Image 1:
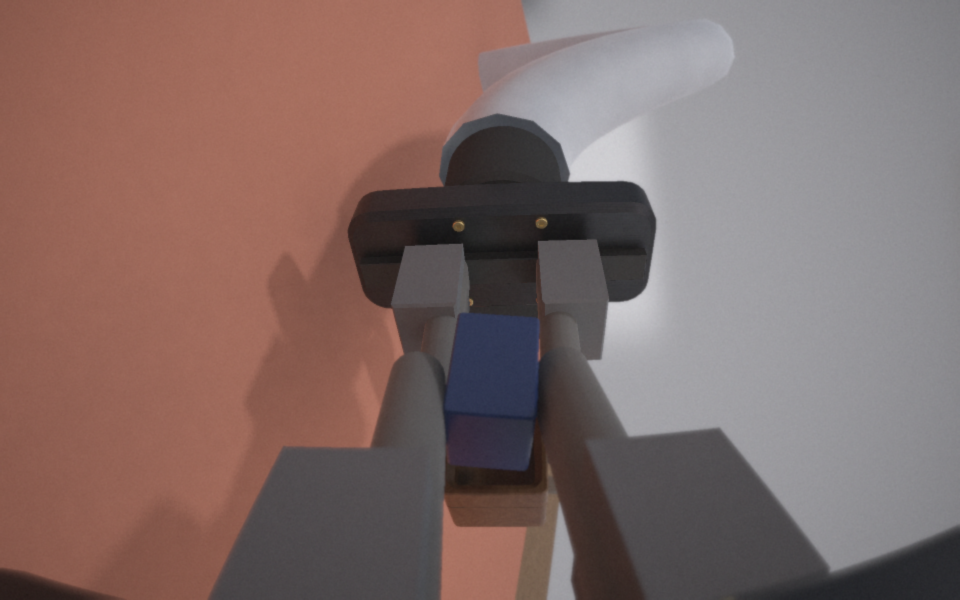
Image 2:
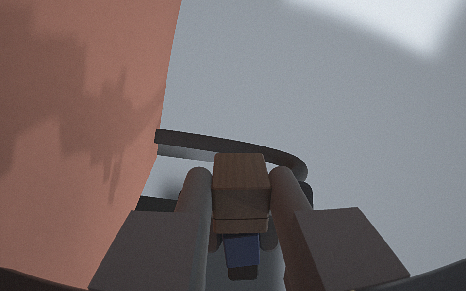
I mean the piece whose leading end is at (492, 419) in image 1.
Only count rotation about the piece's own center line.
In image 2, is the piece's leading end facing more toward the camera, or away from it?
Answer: Toward
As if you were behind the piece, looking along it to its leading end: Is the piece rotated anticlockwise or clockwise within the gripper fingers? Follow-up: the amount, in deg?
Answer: Clockwise, 8 degrees
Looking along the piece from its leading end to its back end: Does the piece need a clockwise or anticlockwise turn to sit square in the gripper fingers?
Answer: Clockwise
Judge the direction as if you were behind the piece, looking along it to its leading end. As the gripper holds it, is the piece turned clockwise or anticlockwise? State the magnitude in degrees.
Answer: Clockwise, 8 degrees
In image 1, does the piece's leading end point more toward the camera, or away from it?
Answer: Away
